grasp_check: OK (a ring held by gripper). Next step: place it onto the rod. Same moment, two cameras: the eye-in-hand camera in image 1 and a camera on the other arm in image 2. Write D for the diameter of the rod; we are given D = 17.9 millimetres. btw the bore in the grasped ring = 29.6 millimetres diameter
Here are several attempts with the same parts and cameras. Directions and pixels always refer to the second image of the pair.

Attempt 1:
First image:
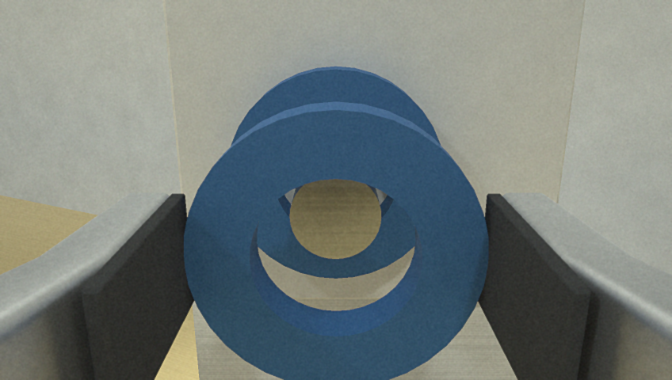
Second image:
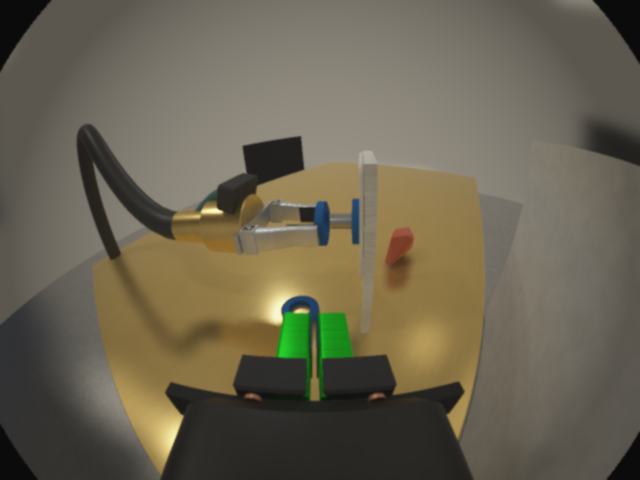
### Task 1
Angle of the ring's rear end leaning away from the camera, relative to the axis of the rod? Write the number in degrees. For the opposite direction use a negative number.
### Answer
0
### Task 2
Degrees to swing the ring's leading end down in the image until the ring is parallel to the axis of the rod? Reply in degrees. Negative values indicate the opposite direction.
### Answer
0
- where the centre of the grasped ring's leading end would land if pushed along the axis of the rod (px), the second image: (331, 223)
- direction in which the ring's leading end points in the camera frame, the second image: [0.98, 0.02, -0.19]
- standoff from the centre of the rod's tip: 5 mm

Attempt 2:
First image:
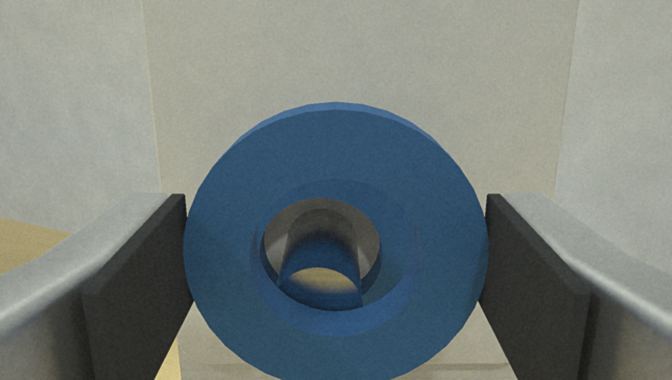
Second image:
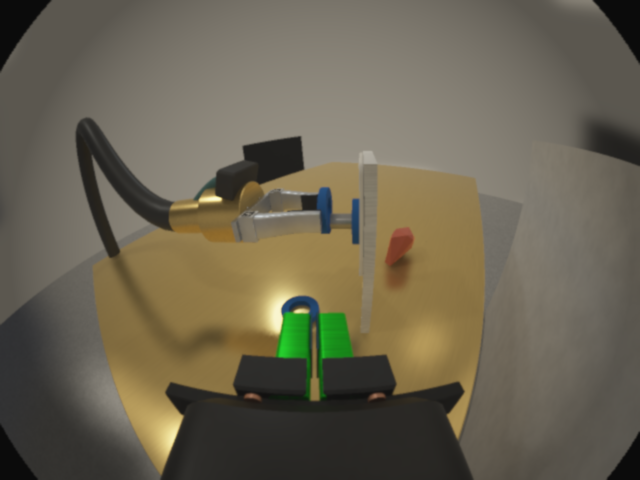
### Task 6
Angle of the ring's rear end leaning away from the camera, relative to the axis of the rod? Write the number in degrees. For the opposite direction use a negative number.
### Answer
0
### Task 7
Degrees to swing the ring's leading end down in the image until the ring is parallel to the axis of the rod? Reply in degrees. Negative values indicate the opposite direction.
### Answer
0
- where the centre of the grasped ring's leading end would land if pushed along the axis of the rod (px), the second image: (329, 210)
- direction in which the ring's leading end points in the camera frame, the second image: [0.98, 0.02, -0.18]
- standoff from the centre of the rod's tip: 0 mm

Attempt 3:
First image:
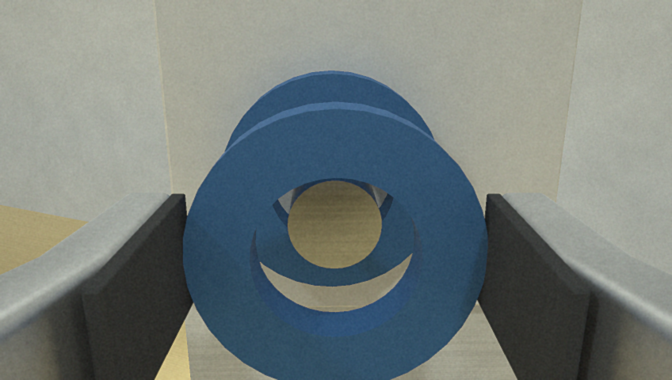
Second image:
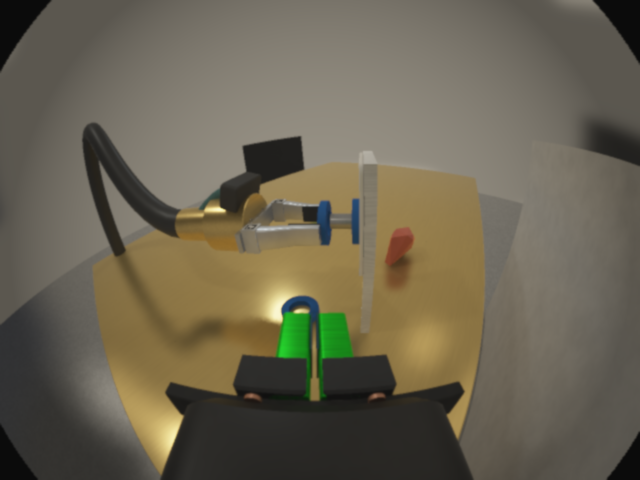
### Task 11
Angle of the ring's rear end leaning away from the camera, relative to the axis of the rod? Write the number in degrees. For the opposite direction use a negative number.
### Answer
0
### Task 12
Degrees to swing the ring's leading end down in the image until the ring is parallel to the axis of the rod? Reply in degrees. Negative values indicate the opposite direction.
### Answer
-1
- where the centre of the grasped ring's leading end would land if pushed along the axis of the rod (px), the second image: (331, 223)
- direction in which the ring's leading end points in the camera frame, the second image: [0.98, 0.03, -0.17]
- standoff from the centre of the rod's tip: 3 mm

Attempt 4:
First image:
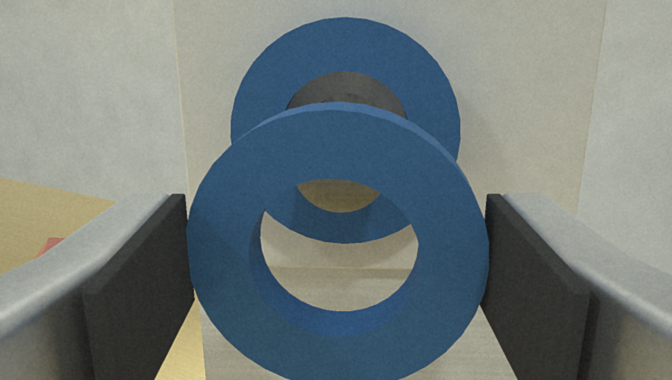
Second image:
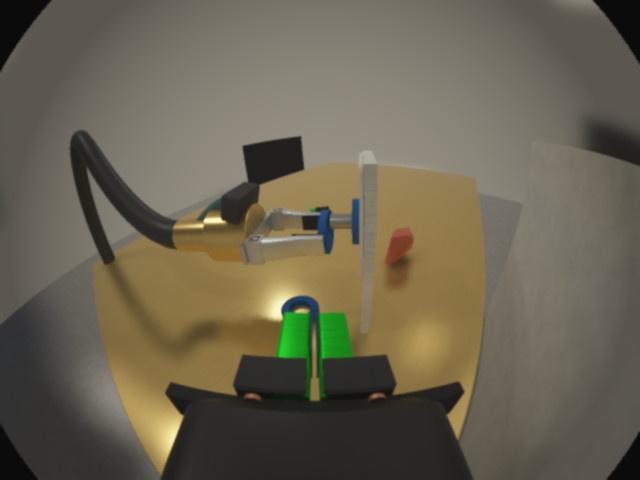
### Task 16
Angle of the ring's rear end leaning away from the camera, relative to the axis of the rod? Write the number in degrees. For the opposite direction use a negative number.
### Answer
+3
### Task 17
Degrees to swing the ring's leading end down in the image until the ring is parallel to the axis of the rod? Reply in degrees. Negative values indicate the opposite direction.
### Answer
-1
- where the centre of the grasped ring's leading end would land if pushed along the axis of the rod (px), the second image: (331, 232)
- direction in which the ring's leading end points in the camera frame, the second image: [0.97, 0.05, -0.23]
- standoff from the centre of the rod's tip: 2 mm
